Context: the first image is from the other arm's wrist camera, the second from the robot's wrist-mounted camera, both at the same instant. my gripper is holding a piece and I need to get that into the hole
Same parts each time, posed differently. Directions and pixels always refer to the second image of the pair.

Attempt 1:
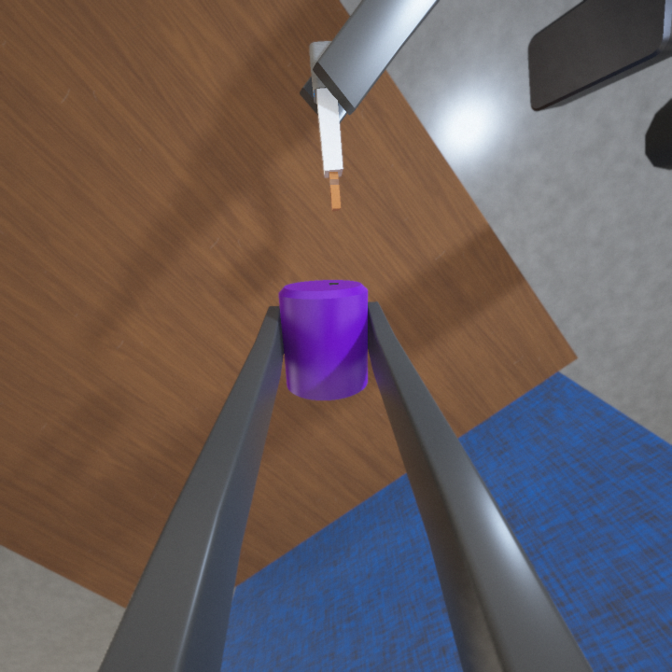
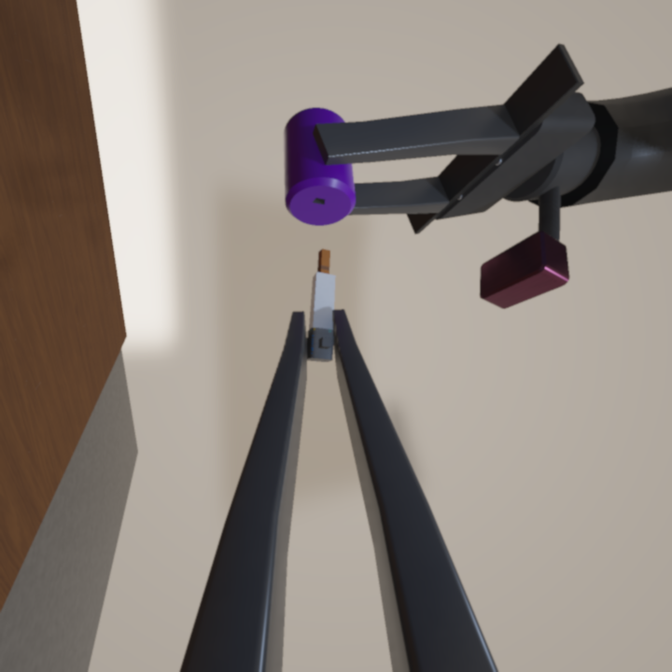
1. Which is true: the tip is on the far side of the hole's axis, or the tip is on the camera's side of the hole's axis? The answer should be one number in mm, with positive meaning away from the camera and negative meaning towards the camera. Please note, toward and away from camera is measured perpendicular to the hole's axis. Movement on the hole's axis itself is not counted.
-2
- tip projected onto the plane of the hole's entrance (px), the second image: (322, 198)
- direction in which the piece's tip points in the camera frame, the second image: [0.04, -0.98, 0.22]

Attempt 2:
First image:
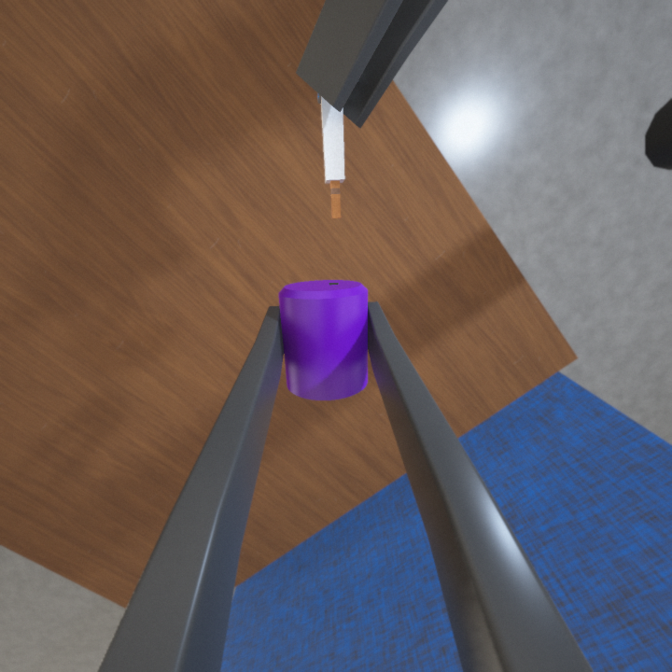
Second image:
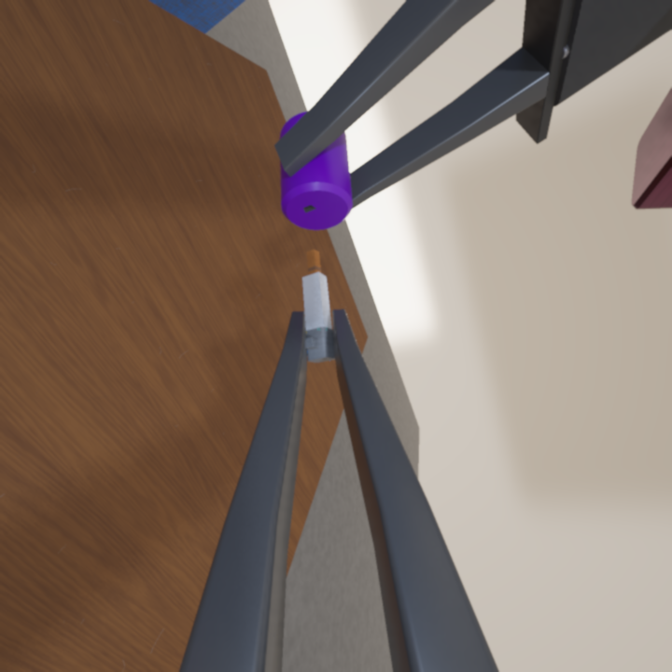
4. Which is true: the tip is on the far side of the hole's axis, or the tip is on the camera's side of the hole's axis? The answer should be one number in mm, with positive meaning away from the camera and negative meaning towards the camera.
-2
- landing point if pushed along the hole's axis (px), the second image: (309, 205)
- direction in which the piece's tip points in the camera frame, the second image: [-0.10, -0.97, 0.23]

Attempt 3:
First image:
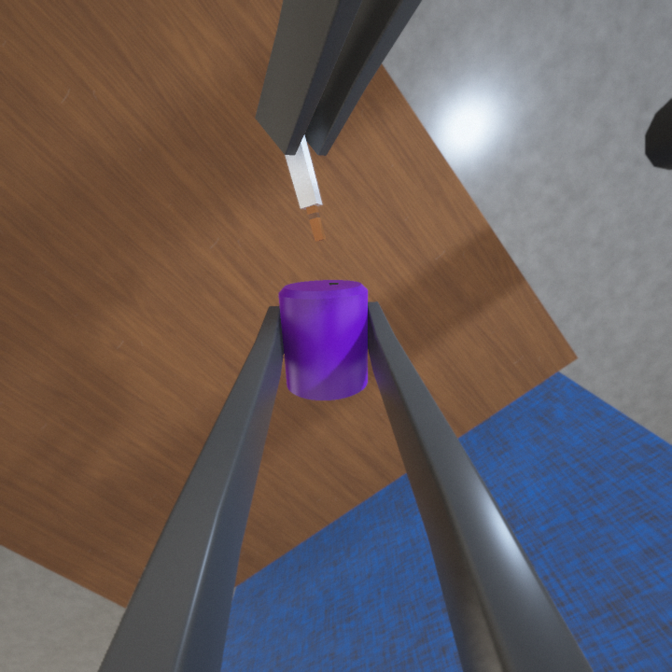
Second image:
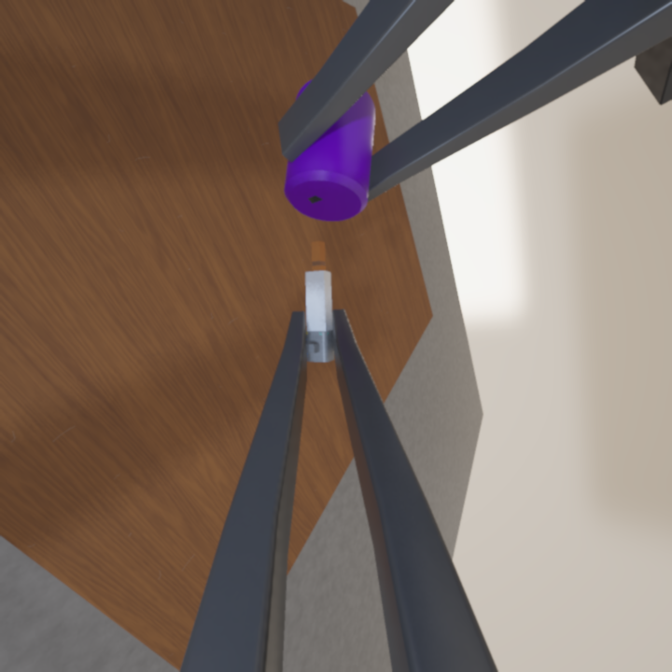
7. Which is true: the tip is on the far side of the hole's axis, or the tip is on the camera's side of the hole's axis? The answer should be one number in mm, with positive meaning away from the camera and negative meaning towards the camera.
+3
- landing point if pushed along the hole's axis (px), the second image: (321, 204)
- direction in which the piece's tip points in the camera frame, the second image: [-0.02, -1.00, -0.08]

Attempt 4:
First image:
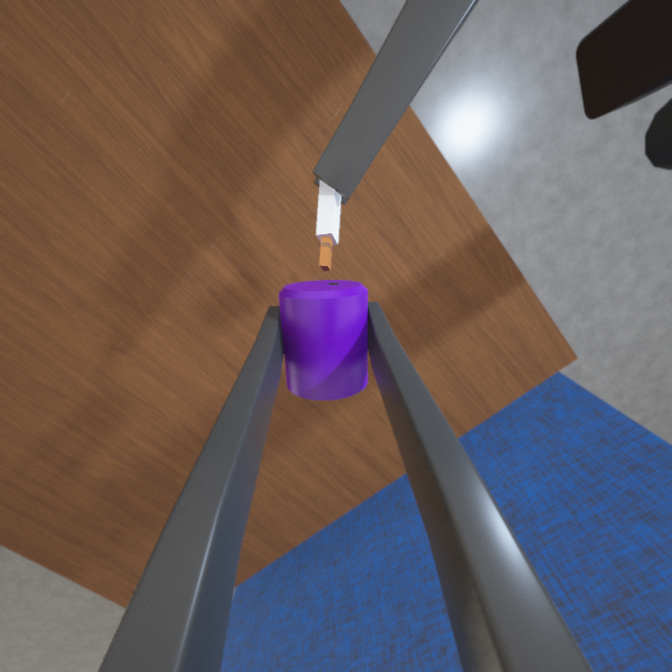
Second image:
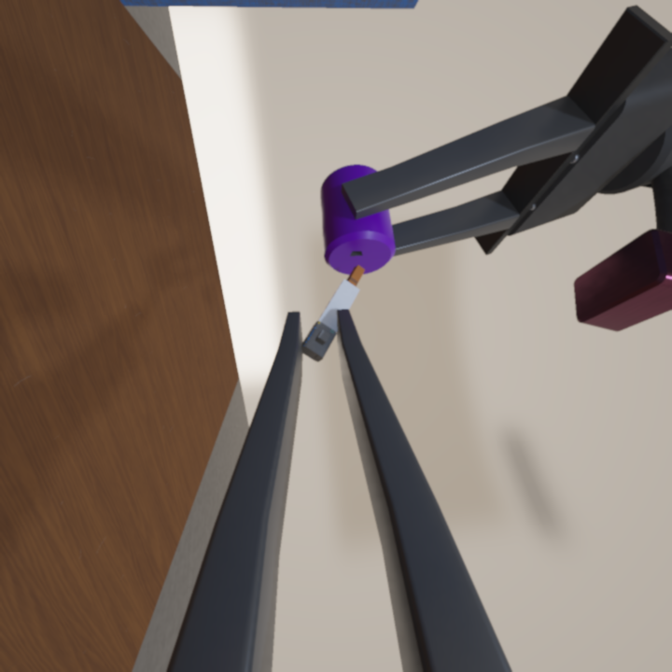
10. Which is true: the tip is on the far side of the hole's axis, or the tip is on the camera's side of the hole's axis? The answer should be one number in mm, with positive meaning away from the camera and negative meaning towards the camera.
+4
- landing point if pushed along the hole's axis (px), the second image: (359, 257)
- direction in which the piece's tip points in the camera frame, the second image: [0.44, -0.79, 0.42]
